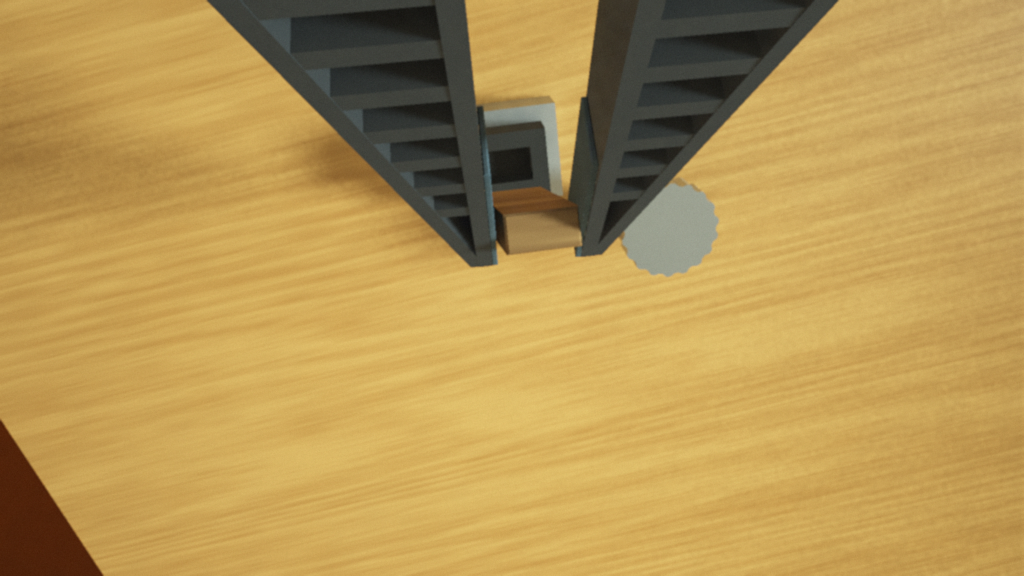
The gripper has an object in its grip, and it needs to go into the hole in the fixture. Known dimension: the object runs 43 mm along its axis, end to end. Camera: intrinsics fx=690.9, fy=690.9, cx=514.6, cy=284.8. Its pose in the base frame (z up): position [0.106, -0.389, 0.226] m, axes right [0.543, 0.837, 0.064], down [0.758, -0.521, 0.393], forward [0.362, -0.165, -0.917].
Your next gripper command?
Tilt the object's back end 5 degrees left and 10 degrees down in the image, pivoting on its leading end. Move the object 1.3 mm left and 4.9 mm up in the image. Then slide it straight in.
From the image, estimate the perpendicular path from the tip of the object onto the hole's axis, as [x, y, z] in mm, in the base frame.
[-4.8, 1.5, 0.0]
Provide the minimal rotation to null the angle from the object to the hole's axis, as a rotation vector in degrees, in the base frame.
[10, 5, 0]
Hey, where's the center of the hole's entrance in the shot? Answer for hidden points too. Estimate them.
[502, 166]
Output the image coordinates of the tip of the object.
[512, 205]
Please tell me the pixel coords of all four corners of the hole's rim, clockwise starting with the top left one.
[471, 153], [530, 146], [533, 179], [475, 186]
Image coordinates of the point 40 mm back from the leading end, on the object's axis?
[540, 228]
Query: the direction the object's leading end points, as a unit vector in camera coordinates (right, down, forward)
[-0.15, -0.23, 0.96]
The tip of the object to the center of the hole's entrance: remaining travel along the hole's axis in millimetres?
Unclear when looking along the axis: roughly 21 to 42 mm. A side view would help.
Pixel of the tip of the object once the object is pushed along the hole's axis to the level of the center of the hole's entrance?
[507, 183]
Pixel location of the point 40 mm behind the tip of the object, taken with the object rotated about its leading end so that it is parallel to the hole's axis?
[523, 260]
